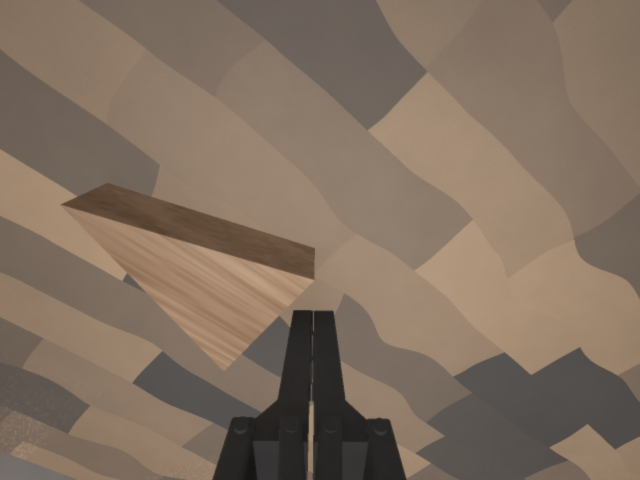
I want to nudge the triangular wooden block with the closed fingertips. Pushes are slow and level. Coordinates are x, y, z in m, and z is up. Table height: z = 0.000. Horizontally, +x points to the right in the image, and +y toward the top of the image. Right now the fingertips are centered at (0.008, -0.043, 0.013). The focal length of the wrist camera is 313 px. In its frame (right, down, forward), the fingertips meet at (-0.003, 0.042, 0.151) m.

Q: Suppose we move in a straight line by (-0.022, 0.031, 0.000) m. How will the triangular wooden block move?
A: It slides, and turns counterclockwise by about 25° (seen from above).

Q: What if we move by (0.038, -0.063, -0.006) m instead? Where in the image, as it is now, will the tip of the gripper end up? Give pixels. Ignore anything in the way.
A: (378, 403)
